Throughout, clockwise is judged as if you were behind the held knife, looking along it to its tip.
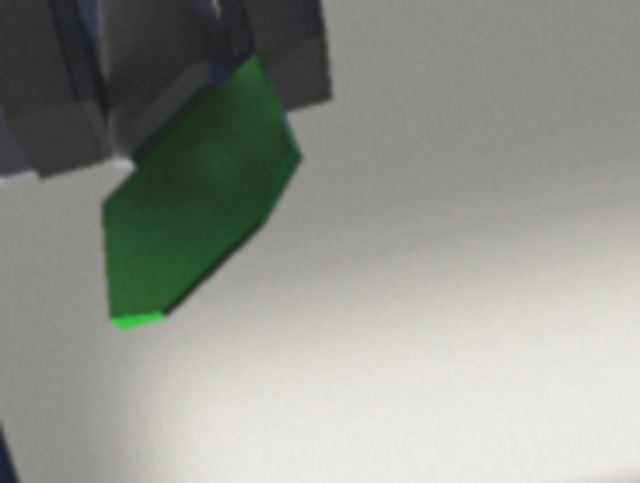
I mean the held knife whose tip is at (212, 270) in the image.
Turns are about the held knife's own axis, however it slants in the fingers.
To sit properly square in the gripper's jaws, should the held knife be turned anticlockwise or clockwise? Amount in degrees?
anticlockwise, 30°
